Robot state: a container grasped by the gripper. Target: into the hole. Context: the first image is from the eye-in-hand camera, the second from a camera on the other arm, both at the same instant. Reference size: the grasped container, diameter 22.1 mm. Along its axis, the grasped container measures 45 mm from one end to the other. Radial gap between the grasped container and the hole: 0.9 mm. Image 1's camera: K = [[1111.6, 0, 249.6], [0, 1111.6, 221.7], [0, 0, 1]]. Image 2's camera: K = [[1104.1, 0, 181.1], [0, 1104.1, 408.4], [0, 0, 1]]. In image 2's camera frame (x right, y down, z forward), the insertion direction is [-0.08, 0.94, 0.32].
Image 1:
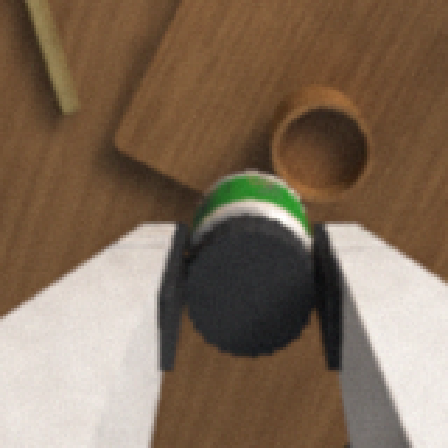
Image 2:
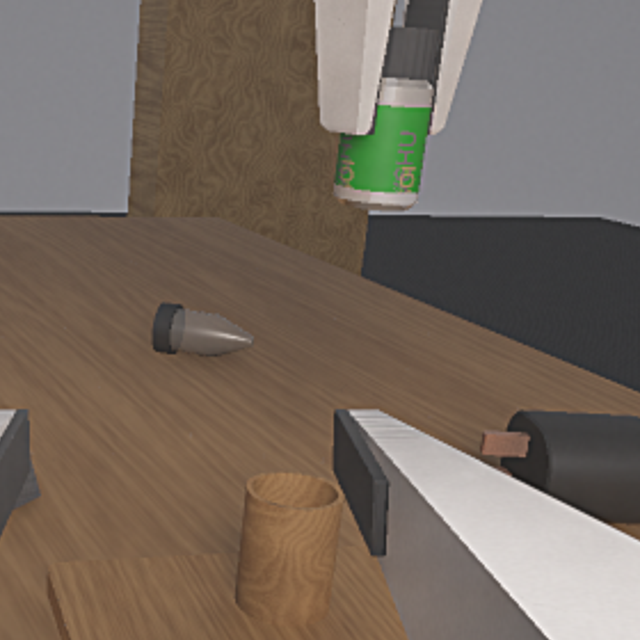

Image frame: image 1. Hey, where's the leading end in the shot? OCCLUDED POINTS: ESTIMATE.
(250,225)

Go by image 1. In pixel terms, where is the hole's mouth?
(323,152)

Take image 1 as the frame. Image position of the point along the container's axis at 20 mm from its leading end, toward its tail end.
(250,253)

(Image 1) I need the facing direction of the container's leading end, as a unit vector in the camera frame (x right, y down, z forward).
[0.00, -0.24, 0.97]

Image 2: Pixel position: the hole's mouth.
(295,489)

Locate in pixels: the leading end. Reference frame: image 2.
(373,205)

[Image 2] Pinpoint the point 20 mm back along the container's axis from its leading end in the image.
(384,128)

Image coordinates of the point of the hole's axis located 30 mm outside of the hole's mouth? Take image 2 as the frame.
(307,386)

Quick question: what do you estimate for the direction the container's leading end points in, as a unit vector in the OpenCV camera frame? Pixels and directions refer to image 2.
[-0.08, 0.94, 0.32]

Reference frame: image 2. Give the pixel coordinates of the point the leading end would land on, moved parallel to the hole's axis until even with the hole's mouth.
(338,475)

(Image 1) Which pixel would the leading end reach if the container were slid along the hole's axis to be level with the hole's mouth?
(250,153)

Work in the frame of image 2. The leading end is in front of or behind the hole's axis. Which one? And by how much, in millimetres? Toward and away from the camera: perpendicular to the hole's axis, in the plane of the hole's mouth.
15.4 mm behind

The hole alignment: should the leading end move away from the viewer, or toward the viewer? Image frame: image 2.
Toward

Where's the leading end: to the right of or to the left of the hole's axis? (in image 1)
Left

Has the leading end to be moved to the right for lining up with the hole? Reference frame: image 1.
Yes
